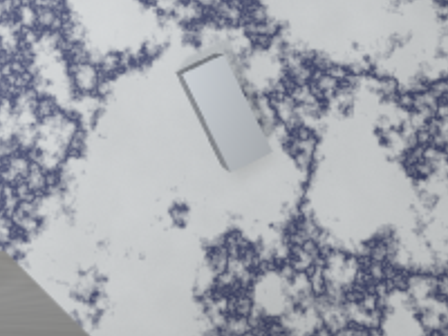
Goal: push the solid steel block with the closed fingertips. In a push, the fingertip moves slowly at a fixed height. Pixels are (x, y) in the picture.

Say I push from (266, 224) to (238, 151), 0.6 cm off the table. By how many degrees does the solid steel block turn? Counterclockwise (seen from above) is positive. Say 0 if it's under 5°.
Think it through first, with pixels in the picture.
In the picture, it goes mostly up.
The center of mass is at (222, 111).
The push's line passes through the center of mass.
Pushing up, through the center of mass, slides it with almost no turn.
Answer: 0
